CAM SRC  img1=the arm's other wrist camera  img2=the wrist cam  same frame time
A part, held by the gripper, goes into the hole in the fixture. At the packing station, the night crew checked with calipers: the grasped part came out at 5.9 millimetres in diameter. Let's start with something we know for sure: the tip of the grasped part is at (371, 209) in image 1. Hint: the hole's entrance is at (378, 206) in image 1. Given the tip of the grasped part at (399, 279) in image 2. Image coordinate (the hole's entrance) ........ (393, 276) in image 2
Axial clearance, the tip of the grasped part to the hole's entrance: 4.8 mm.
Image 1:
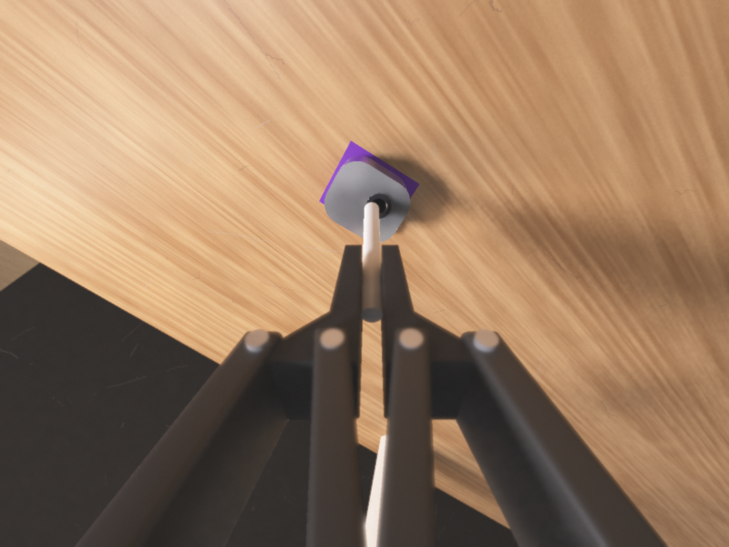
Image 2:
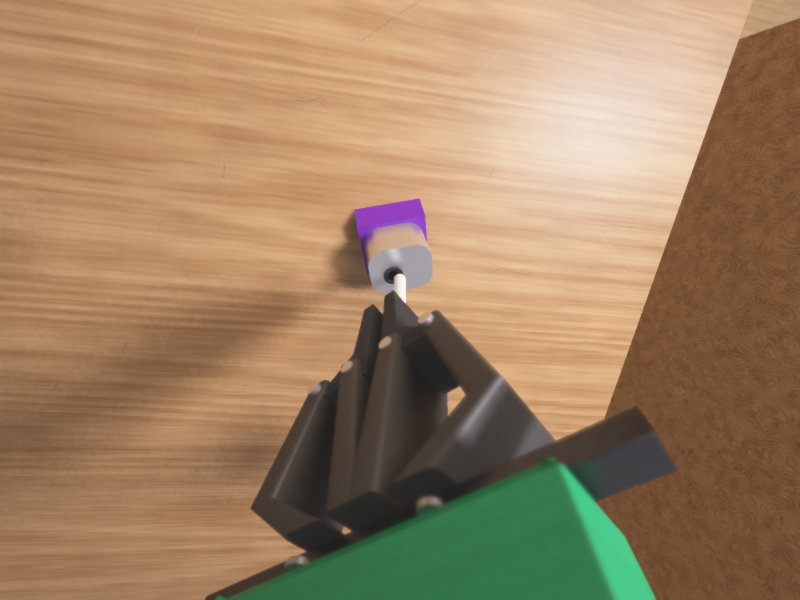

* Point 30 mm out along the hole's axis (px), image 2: (403, 314)
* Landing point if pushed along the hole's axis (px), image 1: (371, 206)
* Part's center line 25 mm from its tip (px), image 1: (371, 243)
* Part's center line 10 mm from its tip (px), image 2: (399, 288)
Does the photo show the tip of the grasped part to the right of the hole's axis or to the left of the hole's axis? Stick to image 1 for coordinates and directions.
Left
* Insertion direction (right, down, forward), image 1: [0.02, -0.43, 0.90]
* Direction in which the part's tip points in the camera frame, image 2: [-0.02, -0.51, 0.86]
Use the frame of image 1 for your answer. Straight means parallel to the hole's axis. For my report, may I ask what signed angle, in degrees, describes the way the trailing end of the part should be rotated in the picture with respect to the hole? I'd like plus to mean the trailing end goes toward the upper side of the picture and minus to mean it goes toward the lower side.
+14°
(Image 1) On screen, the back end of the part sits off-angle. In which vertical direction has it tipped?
Down
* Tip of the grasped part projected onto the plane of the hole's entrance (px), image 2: (398, 273)
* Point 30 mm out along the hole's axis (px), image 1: (379, 227)
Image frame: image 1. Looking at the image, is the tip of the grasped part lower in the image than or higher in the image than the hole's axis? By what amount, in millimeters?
0 mm
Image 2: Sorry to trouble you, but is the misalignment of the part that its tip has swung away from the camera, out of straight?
Yes
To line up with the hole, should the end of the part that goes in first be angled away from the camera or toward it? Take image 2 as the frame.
toward
